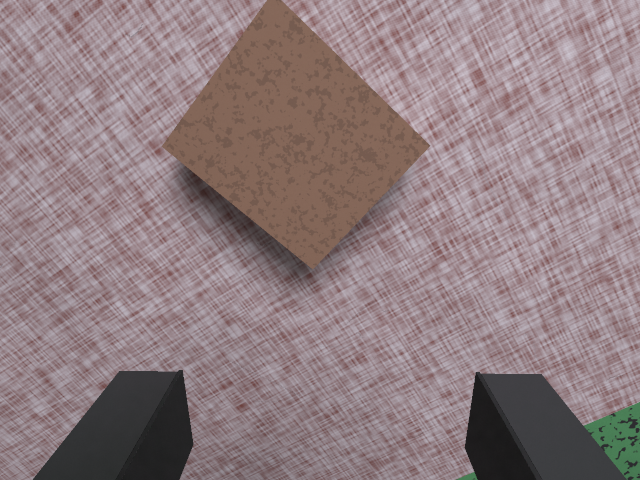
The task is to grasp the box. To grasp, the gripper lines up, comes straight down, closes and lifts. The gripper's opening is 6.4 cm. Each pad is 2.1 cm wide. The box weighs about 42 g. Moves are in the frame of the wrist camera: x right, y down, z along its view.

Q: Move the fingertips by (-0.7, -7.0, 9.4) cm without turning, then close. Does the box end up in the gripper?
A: No.

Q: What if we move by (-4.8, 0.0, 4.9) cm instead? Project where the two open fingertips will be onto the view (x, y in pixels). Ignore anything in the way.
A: (102, 348) and (280, 349)
